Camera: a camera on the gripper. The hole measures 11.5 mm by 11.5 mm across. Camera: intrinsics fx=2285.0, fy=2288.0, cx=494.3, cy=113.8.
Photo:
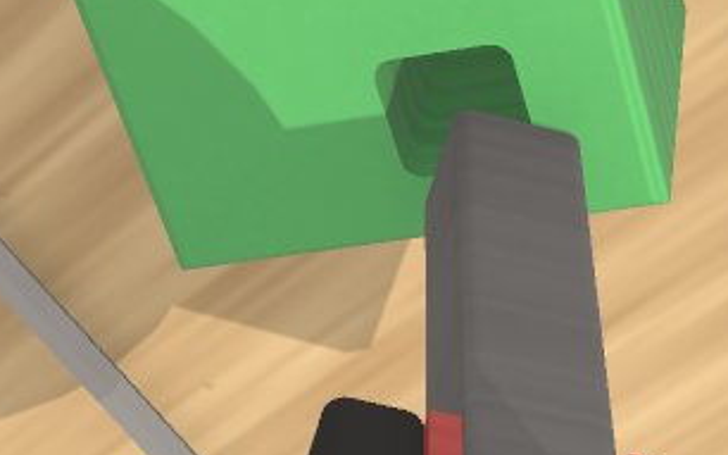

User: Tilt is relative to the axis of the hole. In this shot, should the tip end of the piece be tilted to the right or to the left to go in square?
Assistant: It should be tilted to the right.

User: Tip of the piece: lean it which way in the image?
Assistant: Right

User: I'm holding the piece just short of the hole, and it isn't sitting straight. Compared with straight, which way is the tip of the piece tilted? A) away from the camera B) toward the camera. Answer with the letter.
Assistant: A

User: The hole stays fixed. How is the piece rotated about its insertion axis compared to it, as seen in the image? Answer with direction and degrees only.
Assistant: clockwise 30 degrees

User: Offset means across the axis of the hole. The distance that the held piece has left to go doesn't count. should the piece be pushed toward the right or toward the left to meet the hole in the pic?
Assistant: toward the left

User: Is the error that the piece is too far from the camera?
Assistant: Yes

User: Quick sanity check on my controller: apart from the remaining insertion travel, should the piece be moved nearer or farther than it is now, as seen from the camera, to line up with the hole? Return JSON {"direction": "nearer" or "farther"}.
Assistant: {"direction": "nearer"}

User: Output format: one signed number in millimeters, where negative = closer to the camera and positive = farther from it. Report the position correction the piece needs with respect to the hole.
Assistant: -4.4
